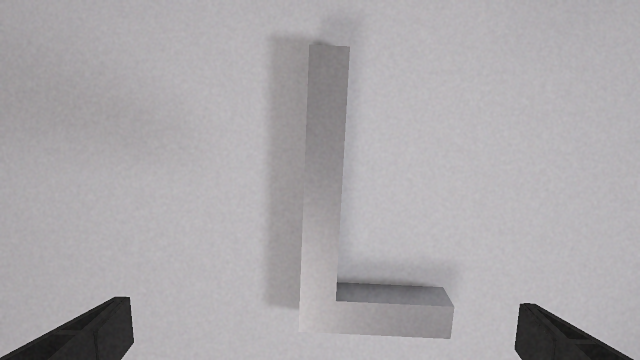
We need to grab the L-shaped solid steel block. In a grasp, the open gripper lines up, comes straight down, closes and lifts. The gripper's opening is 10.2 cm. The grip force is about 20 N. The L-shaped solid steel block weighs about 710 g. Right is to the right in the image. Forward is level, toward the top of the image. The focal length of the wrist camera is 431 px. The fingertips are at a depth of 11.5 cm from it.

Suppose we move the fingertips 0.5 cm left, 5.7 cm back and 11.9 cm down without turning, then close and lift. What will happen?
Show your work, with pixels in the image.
Open fingertips: (226, 300) and (407, 303)
Their height above the table: 1.0 cm
Way in: a finger hits the L-shaped solid steel block at (412, 304).
Answer: A finger hits the L-shaped solid steel block on the way in.
